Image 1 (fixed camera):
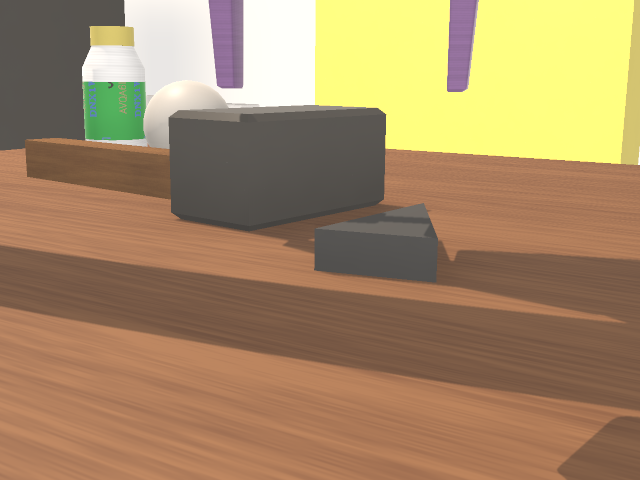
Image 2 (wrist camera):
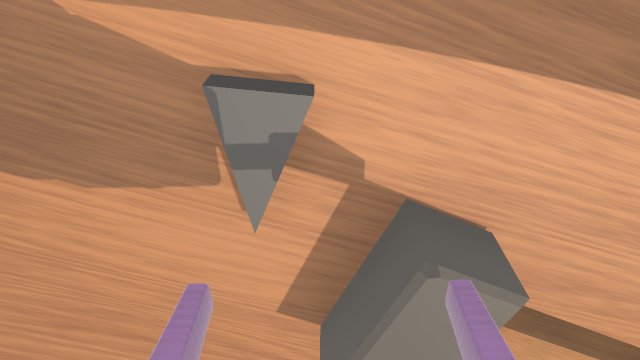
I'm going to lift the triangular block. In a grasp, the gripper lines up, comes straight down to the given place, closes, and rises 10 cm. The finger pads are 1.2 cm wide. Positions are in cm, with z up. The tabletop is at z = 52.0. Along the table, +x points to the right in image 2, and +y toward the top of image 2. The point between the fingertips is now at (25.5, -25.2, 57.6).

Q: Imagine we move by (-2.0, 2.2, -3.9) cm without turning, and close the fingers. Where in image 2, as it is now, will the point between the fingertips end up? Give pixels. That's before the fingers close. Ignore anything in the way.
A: (275, 177)

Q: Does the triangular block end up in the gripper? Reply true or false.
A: false

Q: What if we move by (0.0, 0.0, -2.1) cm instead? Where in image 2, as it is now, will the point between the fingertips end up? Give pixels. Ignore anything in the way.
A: (327, 251)

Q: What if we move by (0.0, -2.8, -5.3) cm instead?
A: (326, 252)

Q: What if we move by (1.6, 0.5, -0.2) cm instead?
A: (375, 276)

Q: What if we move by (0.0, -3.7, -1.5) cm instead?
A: (327, 328)
